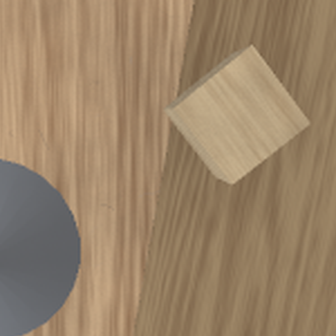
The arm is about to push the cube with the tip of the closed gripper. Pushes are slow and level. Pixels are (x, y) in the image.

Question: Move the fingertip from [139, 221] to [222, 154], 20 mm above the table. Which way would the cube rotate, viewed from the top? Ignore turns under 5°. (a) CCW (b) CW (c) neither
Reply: a

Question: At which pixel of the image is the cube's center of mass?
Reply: [232, 115]

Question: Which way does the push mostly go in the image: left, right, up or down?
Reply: right
